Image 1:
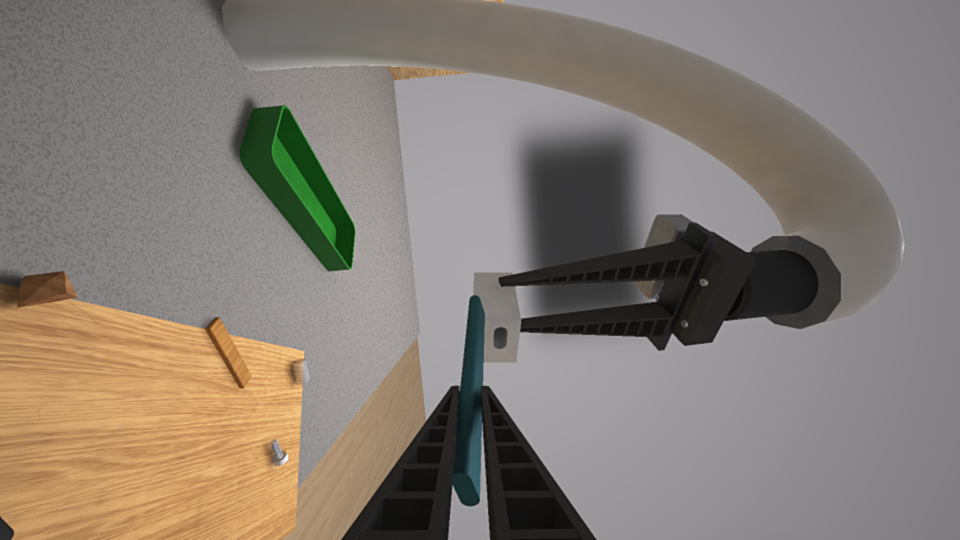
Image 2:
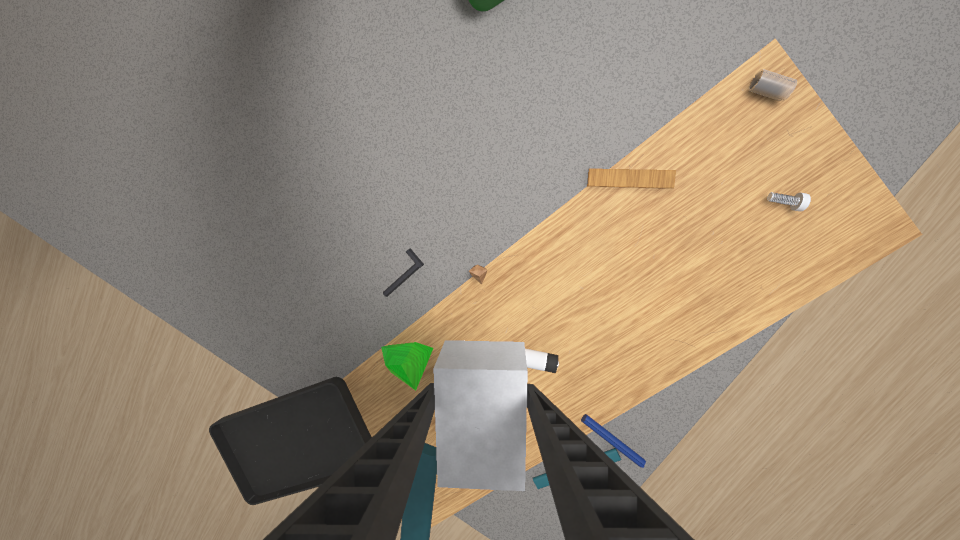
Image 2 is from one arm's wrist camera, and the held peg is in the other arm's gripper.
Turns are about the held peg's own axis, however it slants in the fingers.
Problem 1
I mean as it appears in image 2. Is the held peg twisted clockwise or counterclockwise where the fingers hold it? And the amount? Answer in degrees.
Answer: 17 degrees clockwise
